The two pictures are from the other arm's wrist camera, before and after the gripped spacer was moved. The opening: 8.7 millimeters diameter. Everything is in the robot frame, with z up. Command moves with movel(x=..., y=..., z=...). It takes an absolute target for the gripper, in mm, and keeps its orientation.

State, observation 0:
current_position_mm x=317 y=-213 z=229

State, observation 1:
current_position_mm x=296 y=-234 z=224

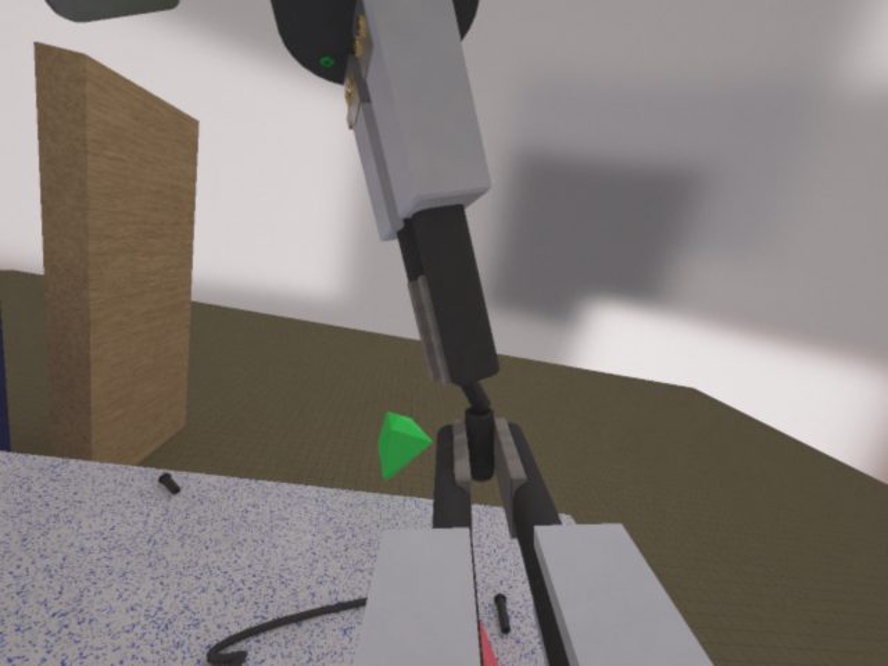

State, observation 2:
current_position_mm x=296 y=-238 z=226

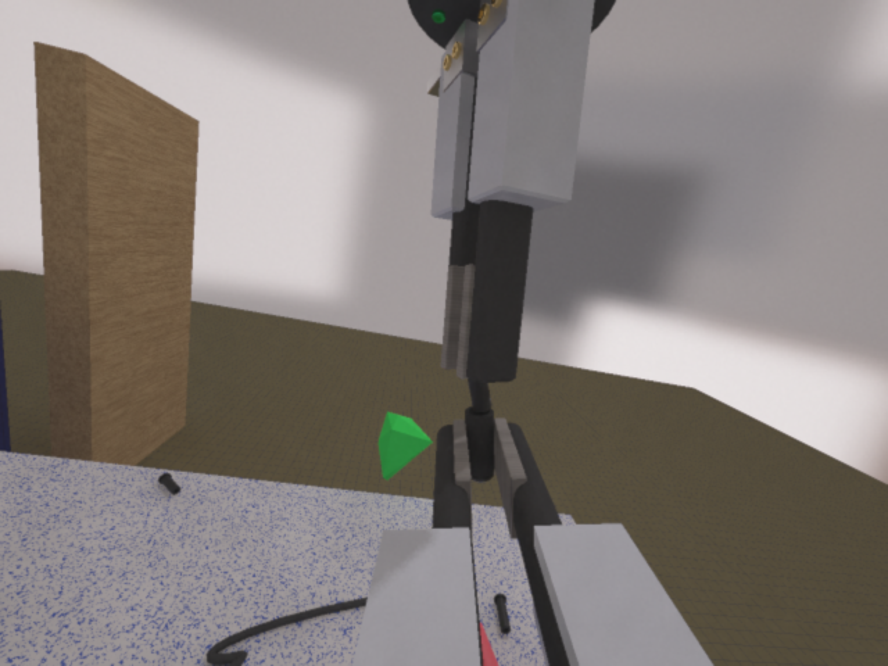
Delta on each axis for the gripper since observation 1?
x=0 y=-4 z=2
